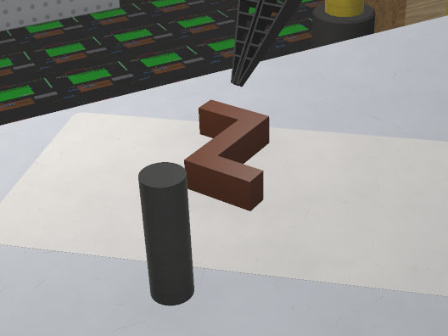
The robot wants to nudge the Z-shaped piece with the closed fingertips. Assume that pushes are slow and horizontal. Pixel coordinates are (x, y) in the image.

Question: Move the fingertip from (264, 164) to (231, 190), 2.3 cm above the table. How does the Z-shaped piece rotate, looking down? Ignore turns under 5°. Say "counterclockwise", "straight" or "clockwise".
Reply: clockwise

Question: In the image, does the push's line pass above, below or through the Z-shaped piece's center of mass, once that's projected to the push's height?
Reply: Below it

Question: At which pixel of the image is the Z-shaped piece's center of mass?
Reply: (229, 150)

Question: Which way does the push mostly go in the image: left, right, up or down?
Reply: left
